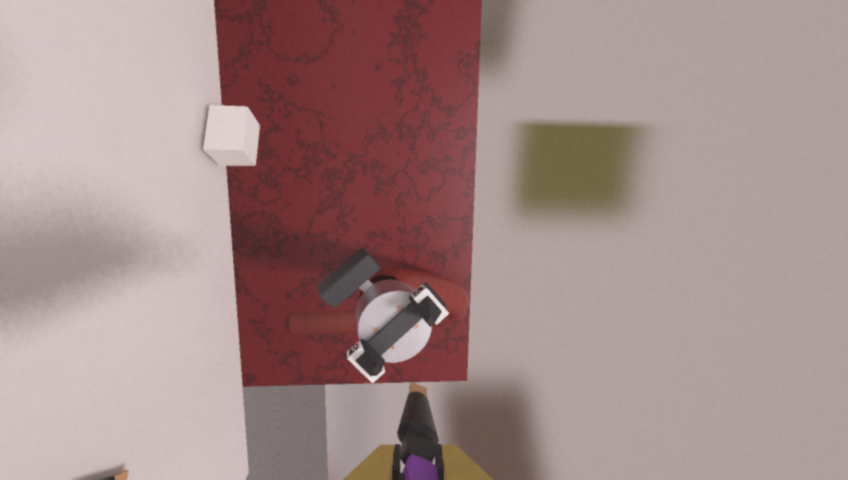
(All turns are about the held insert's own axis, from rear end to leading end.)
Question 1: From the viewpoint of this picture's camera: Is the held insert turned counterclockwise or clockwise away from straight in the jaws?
Clockwise
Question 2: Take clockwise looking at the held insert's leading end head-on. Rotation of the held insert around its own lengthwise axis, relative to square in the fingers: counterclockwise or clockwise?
Counterclockwise
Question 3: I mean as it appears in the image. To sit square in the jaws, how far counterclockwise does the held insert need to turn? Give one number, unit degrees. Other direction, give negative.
22
